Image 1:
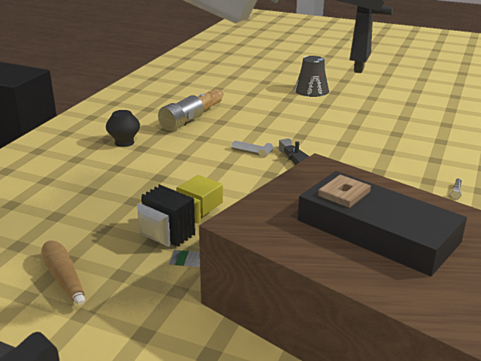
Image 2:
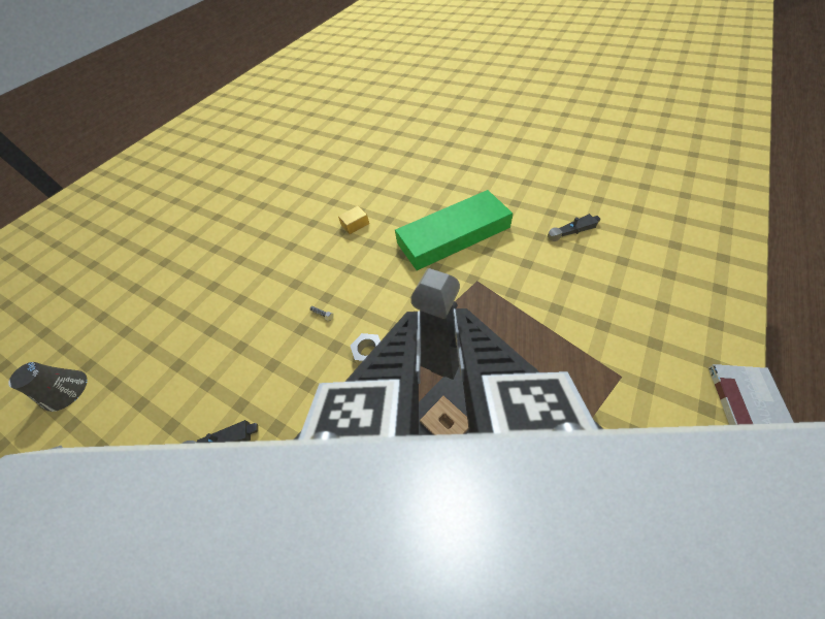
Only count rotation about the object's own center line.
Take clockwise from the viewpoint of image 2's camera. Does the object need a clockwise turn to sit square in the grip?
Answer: No

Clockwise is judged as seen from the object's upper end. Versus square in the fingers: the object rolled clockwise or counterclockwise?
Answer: Clockwise

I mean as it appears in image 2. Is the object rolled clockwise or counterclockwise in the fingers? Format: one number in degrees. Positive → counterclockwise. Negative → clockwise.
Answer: -27

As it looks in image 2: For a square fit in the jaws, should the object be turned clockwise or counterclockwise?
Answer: Counterclockwise
